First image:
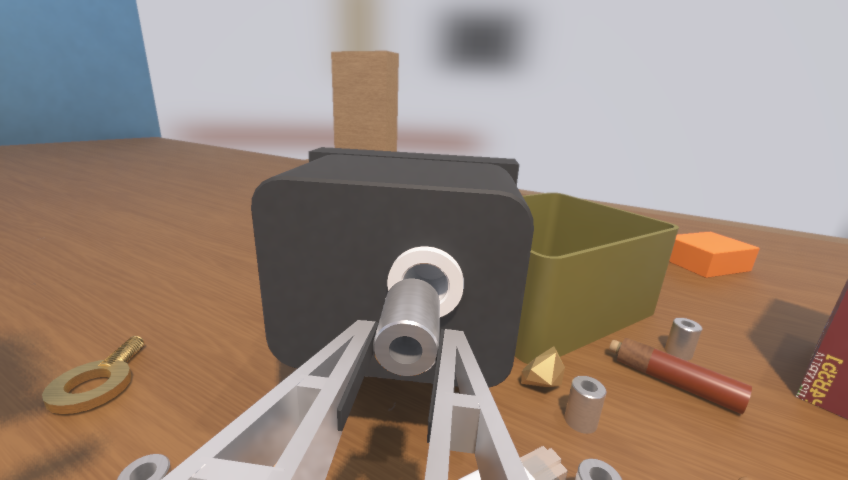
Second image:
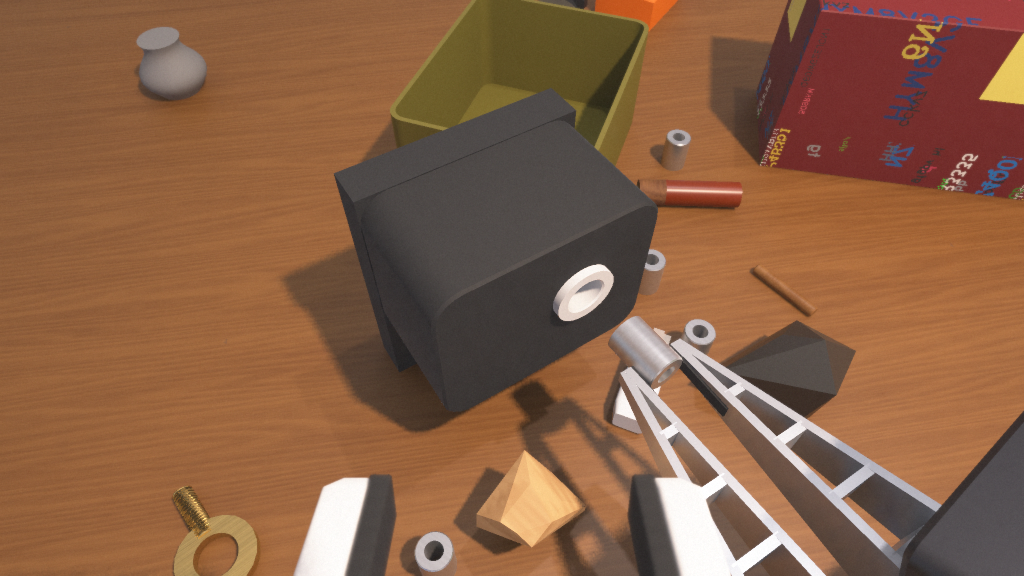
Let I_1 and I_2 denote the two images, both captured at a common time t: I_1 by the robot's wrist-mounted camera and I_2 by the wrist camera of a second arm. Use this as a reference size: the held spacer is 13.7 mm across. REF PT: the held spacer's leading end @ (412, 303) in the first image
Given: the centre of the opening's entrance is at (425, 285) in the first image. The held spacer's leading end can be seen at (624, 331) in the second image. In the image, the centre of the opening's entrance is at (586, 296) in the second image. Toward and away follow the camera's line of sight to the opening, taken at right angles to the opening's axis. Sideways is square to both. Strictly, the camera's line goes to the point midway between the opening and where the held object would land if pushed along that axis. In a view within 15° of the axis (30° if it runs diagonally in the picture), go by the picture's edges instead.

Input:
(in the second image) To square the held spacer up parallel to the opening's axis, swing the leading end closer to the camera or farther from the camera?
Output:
farther

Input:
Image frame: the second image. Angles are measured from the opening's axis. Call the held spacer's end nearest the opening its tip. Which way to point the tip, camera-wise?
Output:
Away from the camera.

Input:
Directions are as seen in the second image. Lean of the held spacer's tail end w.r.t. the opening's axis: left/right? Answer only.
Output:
right

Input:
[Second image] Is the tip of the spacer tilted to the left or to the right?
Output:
The tip is tilted to the left.

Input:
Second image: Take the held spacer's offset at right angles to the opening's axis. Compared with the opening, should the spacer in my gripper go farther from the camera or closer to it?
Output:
It should go farther from the camera.
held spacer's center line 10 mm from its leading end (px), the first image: (409, 325)
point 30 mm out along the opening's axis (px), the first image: (411, 343)
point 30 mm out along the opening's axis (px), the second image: (642, 359)
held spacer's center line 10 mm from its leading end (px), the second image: (645, 353)
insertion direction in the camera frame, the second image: [-0.54, -0.67, 0.52]
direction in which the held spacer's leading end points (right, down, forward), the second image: [-0.58, -0.65, 0.49]
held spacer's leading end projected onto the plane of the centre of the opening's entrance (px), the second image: (585, 287)
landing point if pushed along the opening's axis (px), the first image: (422, 268)

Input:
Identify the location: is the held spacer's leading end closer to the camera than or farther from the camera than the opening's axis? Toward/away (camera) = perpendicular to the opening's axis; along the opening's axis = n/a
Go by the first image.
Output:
closer

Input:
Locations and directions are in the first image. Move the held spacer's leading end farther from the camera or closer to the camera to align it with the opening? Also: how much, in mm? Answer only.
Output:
5.5 mm farther
